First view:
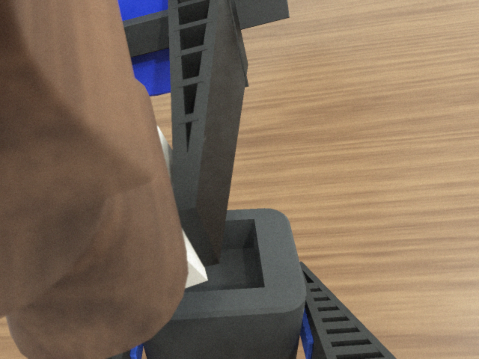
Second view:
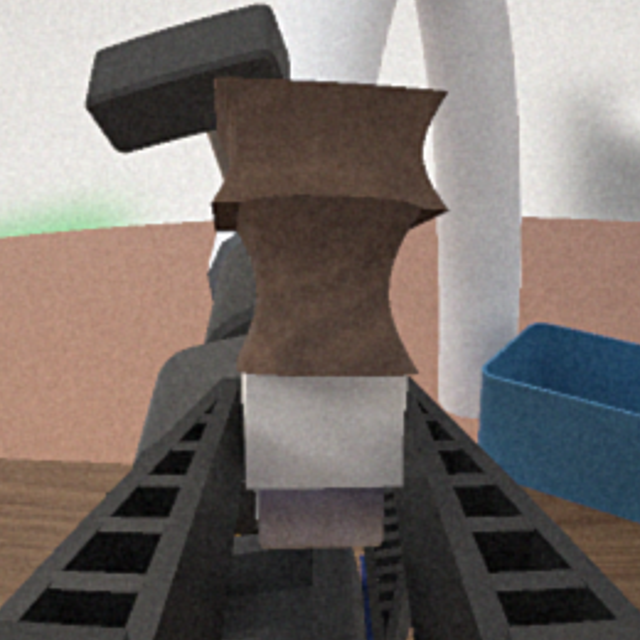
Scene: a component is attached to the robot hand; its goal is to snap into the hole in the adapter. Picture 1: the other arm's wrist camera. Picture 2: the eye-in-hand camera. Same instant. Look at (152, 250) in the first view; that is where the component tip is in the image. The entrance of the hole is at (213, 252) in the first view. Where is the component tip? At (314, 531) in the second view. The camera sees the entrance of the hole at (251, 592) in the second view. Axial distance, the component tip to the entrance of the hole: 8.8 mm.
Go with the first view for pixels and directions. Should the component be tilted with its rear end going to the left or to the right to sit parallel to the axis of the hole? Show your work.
Leading end at (152, 250)
50 mm back along its center line: (30, 146)
If it were straight, that would be at (116, 59)
The difference has a component of 80.2 px to the left
At about 6.38 px/mm, that's 80.2 / 6.38 = 12.6 mm
Its rear end leans asin(12.6 / 50) = 15° that way, so its leading end points to the right
Answer: Right
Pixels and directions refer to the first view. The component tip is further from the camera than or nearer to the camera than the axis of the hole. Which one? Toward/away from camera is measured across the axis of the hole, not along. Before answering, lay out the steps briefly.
The first view: leading end at (152, 250), hole at (213, 252)
The second view: leading end at (314, 531), hole at (251, 592)
Let g be the gap along the axis, d the offset away from the first view's camera, and s the offset to the right in the first view
s ≈ -15.9 mm
In the first view it looks 1.7 mm out along the axis: 0.67 g + 0.74 d + 0.07 s = 1.7
In the second view it looks 6.9 mm out along the axis: 0.74 g - 0.65 d + 0.15 s = 6.9
Solving: g = 8.8 mm, d = -4.2 mm
Answer: Nearer
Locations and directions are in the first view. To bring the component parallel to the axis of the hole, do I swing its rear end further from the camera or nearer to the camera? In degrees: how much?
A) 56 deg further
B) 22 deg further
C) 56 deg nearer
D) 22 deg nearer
B
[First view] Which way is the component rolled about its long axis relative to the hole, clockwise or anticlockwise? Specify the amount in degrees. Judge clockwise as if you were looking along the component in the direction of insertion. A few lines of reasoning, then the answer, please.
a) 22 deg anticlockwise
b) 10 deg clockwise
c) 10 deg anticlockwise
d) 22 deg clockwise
Across its leading end, its midline runs from (112, 264) to (193, 236)
Matched to the hole, that would run from (111, 257) to (194, 243)
So it's rolled about 10° anticlockwise
Answer: c
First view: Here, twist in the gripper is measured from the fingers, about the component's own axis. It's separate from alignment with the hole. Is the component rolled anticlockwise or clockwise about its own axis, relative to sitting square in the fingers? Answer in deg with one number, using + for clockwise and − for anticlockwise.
-7
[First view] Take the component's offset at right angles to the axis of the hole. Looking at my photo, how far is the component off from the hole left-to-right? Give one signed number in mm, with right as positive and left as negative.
-15.9 mm
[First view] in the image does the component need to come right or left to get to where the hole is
right
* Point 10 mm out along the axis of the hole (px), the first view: (212, 227)
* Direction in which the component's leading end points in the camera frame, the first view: [0.18, 0.46, 0.87]
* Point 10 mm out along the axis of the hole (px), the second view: (237, 557)
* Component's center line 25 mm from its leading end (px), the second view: (316, 408)
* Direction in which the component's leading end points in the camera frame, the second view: [-0.01, 0.99, 0.14]
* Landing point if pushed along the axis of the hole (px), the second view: (323, 562)
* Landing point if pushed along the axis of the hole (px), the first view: (156, 272)
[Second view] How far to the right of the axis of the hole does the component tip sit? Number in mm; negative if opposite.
16.3
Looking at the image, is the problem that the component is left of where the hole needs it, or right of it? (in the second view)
It's right of it.
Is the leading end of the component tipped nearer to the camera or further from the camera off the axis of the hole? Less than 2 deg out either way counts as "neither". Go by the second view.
Nearer
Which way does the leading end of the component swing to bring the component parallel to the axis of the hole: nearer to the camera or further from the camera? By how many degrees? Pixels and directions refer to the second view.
20 deg further
